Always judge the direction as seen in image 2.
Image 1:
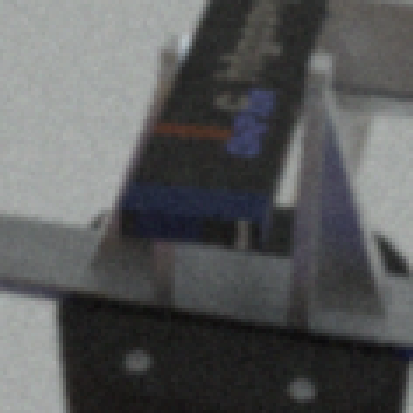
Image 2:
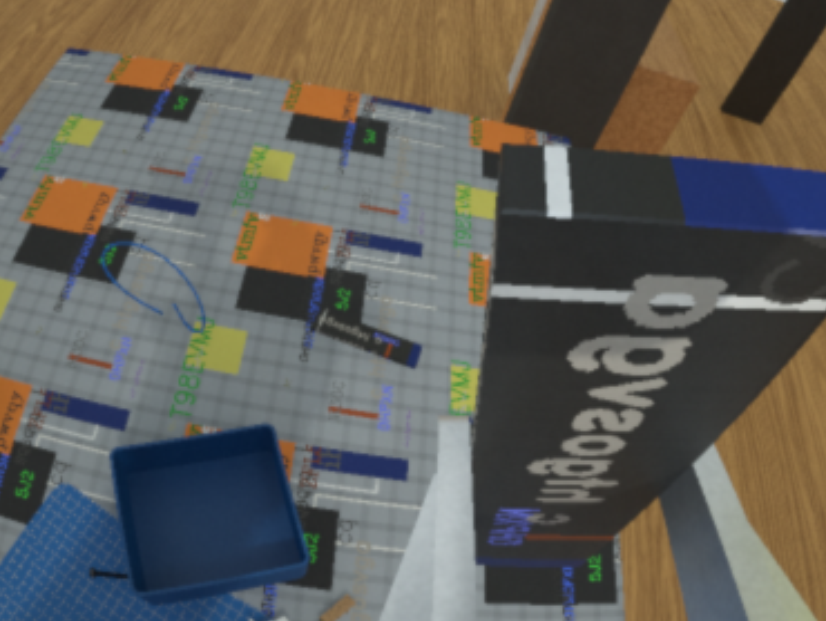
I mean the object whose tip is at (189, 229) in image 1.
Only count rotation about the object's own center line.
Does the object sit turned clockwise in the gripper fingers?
yes
